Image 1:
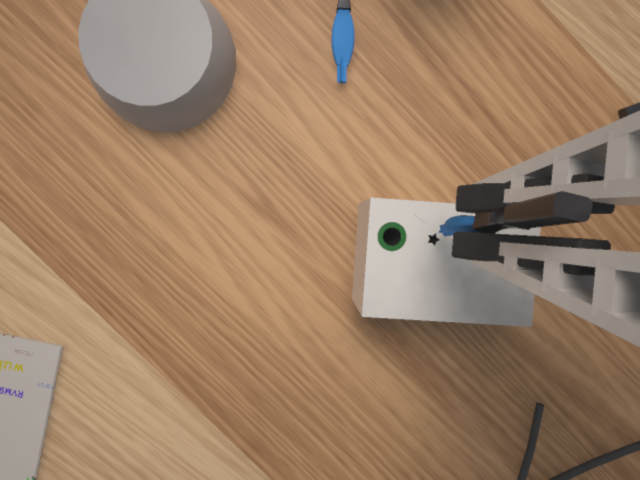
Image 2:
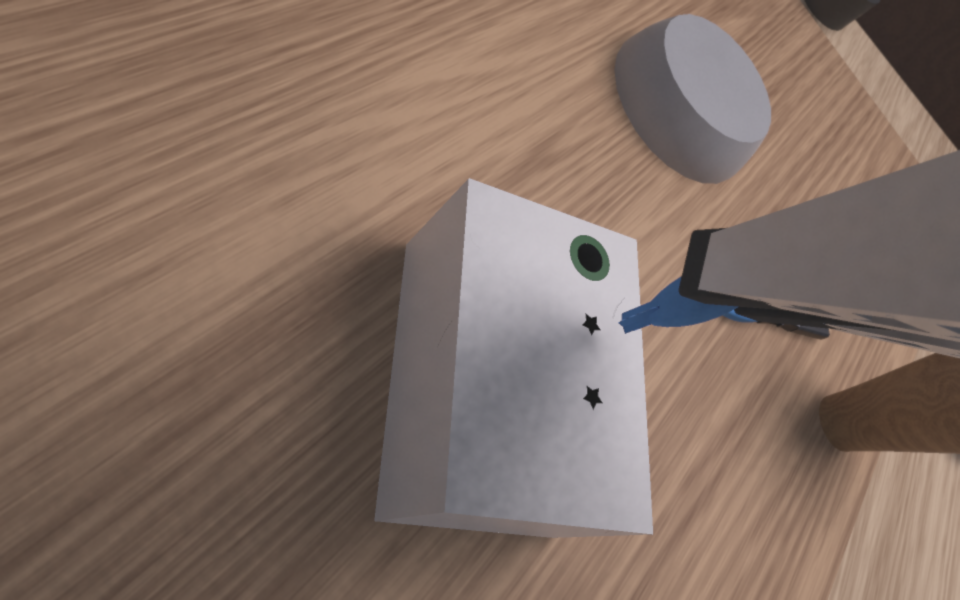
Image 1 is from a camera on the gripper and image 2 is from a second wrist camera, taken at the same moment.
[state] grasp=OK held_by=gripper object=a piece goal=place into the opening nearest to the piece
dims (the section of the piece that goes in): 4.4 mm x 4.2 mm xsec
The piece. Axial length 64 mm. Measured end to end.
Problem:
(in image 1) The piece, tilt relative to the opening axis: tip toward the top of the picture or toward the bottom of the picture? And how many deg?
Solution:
down, 4.6°
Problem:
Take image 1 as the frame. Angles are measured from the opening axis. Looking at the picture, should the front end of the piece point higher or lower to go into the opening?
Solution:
higher
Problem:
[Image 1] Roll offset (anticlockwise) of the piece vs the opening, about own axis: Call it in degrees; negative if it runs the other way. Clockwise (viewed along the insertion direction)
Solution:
-9.4
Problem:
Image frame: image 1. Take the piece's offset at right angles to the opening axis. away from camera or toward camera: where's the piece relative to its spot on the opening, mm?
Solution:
away from camera, 1 mm
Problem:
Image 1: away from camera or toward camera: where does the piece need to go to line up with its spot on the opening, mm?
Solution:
toward camera, 1 mm
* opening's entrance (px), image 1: (433,239)
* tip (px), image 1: (443,230)
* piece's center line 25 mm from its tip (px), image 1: (475,224)
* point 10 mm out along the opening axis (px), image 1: (443,240)
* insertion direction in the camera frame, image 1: [-0.03, -0.04, 1.00]
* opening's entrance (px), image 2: (591,324)
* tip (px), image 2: (625,324)
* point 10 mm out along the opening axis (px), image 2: (623,308)
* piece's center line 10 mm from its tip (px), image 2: (664,308)
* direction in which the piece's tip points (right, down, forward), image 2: [-0.55, 0.31, 0.78]
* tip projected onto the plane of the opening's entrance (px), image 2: (605,333)
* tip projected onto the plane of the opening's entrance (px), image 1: (437,229)
